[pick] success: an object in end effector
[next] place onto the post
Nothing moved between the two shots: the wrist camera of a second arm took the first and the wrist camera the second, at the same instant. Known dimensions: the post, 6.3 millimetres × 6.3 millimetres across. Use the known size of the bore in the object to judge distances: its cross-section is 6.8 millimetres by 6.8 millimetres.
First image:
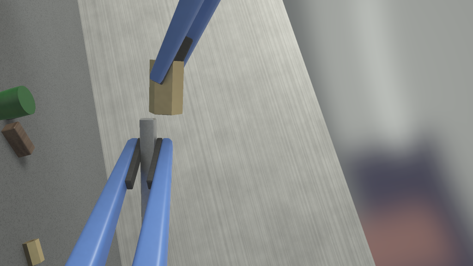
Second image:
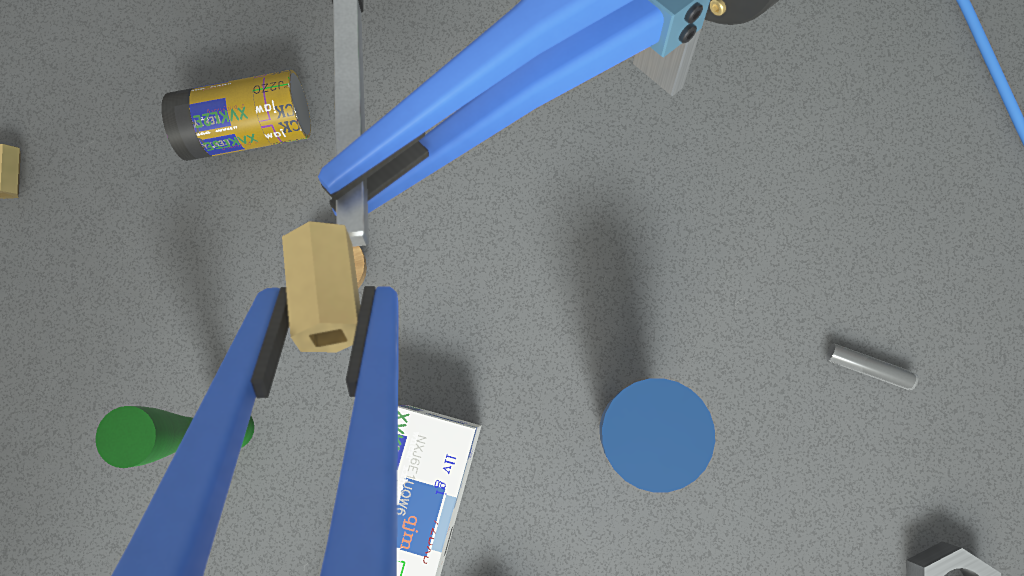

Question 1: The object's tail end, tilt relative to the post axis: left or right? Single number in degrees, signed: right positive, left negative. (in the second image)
+5

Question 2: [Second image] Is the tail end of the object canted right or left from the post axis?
Right

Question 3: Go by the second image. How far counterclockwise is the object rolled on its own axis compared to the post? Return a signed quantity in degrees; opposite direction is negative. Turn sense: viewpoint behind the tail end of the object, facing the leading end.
0

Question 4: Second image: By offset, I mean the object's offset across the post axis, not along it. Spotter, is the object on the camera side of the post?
Yes

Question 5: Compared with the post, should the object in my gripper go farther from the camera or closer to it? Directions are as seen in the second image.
It should go farther from the camera.

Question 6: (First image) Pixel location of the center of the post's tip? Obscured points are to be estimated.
(148, 118)

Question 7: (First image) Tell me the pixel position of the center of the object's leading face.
(165, 113)

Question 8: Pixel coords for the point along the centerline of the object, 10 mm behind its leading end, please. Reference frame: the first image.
(166, 91)

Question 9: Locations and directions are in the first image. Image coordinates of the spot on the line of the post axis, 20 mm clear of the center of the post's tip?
(147, 73)

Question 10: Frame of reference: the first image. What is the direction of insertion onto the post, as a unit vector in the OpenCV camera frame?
[0.00, 1.00, 0.08]

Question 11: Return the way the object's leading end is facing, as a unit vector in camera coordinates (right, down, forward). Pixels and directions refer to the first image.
[-0.06, 0.98, 0.18]

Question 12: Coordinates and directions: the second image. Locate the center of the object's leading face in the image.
(317, 239)

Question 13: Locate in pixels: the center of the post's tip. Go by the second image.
(353, 241)

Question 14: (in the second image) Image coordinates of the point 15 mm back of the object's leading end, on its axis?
(324, 299)

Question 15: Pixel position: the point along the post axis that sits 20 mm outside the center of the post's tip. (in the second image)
(355, 323)

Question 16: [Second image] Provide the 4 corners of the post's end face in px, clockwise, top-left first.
(339, 237), (362, 235), (366, 245), (343, 247)

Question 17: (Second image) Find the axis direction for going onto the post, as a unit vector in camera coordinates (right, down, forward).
[-0.10, -0.91, 0.40]

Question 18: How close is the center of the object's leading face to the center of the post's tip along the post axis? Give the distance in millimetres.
2.1 mm

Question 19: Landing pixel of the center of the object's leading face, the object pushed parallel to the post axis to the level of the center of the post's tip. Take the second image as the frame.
(317, 230)

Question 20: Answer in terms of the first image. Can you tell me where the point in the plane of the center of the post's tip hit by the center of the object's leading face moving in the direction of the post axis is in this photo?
(165, 117)

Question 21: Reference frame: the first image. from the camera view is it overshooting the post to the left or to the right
to the right

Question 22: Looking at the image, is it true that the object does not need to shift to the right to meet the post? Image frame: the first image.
Yes

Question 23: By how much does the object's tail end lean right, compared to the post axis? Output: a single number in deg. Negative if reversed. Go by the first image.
+2

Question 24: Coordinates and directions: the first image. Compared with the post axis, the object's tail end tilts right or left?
Right
